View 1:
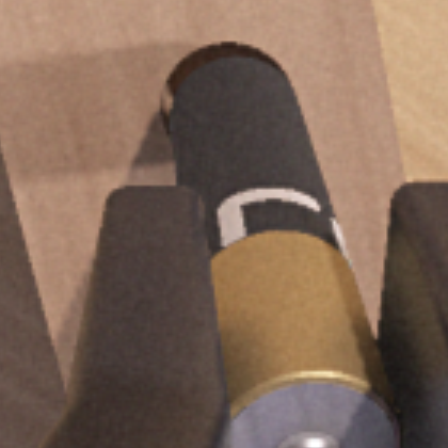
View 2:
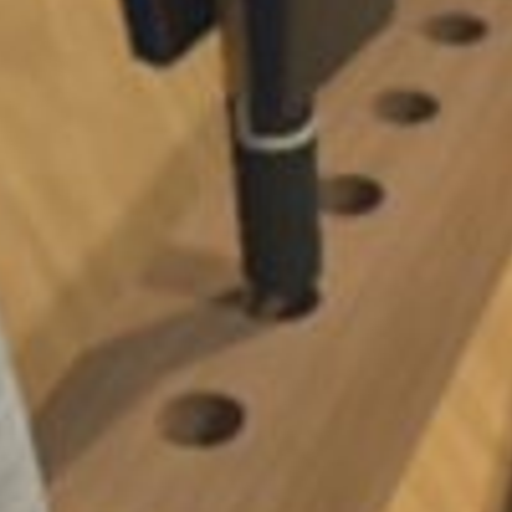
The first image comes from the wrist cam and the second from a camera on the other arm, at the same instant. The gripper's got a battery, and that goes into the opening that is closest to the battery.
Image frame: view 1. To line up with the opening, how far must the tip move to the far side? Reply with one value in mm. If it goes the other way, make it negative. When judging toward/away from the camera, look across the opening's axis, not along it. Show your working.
View 1: tip at x=234, y=115, opening at x=227, y=107
View 2: tip at x=282, y=270, opening at x=278, y=298
Let g be the gap along the axis, d the offset away from view 1's camera, and s the offset to the right in view 1
s ≈ 0.5 mm
In view 1 it looks 0.7 mm out along the axis: 0.3 g + 0.95 d - 0.01 s = 0.7
In view 2 it looks 3.5 mm out along the axis: 0.83 g - 0.47 d - 0.31 s = 3.5
Solving: g = 4.1 mm, d = -0.6 mm
Answer: +0.6

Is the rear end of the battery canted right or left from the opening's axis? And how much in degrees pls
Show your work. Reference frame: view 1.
Tip at x=234, y=115
30 mm back along its center line: x=277, y=315
If it were straight, that would be at x=239, y=267
The difference has a component of 37.8 px right
At about 16.5 px/mm, that's 37.8 / 16.5 = 2.3 mm
Its rear end leans asin(2.3 / 30) = 4° that way, so its tip points left
Answer: 4° right

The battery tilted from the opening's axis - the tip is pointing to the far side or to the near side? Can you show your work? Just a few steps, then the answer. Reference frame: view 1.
If it were straight, the battery would be seen about 18° from end-on
It's seen about 25° from end-on
Its rear end leans 25 - 18 = 7° to the far side, so its tip points to the near side
Answer: near side

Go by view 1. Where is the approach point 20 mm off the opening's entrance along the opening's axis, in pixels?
x=229, y=193

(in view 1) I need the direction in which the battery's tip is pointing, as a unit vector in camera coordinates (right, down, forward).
[0.00, -0.27, 0.96]

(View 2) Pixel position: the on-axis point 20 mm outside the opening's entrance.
x=268, y=160

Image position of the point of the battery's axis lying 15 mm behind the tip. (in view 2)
x=275, y=176

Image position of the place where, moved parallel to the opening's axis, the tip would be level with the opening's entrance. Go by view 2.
x=284, y=297

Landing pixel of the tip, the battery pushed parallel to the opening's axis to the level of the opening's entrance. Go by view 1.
x=233, y=100

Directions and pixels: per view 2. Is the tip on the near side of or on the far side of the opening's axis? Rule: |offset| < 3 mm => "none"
none

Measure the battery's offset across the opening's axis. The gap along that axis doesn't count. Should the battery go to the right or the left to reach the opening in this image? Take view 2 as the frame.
The left

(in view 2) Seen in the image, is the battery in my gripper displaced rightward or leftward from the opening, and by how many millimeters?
Rightward, 0.8 mm
